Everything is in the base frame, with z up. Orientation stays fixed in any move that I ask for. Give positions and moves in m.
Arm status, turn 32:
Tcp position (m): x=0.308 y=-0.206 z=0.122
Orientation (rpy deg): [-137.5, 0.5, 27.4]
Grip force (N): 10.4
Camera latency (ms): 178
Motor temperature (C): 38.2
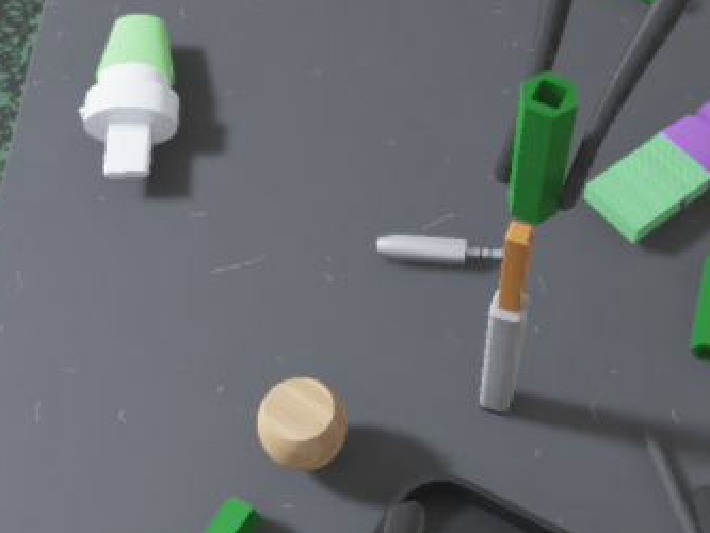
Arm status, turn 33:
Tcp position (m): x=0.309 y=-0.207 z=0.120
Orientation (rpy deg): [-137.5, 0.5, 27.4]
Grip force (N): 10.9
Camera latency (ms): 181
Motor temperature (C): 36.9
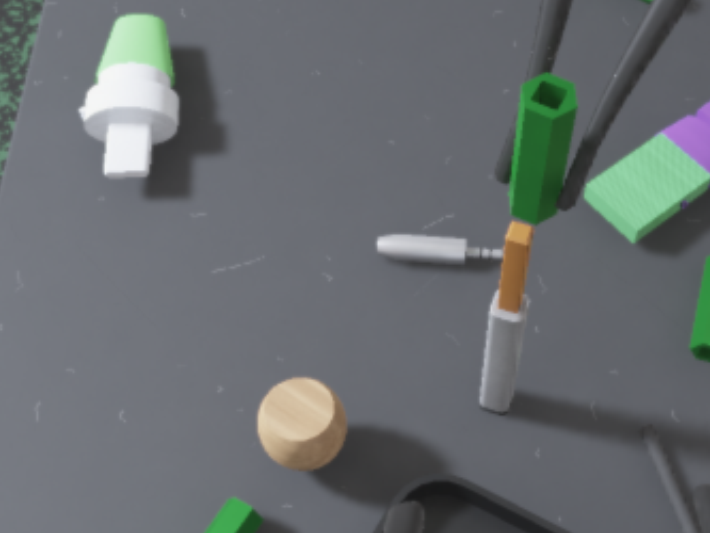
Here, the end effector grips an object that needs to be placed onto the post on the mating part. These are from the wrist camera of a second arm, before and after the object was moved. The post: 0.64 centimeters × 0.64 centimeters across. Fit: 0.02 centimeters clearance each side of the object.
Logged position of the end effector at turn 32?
x=0.308 y=-0.206 z=0.122

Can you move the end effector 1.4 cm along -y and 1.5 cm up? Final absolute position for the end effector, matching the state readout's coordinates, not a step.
x=0.309 y=-0.221 z=0.135
